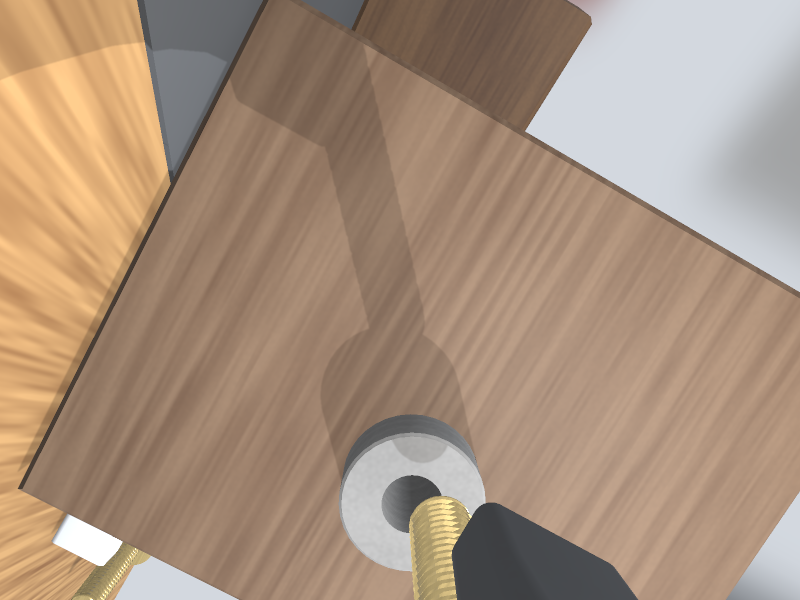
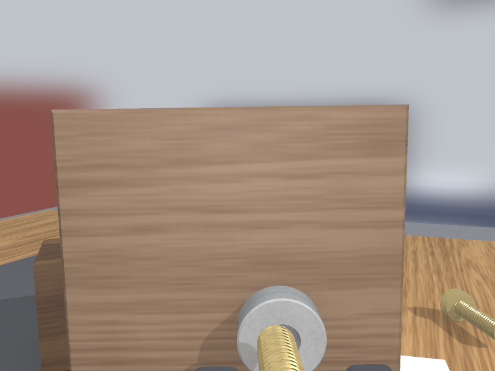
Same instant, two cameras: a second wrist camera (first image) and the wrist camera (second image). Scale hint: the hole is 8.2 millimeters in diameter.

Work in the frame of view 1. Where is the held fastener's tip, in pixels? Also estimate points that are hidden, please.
(440, 523)
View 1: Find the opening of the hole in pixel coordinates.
(412, 504)
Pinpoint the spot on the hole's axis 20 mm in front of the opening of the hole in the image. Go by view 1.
(417, 592)
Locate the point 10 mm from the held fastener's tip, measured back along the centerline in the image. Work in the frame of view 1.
(448, 570)
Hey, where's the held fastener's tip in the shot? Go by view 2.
(275, 342)
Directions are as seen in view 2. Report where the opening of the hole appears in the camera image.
(282, 342)
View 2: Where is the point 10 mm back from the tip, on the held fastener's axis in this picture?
(281, 369)
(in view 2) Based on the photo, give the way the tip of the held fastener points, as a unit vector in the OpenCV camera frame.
[-0.03, -0.09, 1.00]
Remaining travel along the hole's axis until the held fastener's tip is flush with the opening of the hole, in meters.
0.0056 m
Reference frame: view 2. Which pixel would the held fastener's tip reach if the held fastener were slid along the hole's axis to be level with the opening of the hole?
(273, 329)
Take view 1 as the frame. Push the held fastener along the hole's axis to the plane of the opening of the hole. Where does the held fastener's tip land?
(437, 503)
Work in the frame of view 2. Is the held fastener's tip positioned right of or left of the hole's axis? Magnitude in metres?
0.0014 m left
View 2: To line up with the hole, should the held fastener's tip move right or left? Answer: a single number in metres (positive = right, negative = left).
0.0014
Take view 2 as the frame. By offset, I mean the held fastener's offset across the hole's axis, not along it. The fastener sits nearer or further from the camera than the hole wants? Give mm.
Nearer, 3.1 mm.
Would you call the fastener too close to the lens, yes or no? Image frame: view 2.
Yes
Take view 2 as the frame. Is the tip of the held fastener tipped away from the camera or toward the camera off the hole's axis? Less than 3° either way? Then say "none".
none
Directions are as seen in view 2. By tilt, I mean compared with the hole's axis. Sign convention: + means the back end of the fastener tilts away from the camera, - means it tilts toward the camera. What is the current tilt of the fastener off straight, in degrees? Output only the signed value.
-1.5
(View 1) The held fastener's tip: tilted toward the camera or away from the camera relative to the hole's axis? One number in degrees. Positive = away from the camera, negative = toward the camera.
-2.0
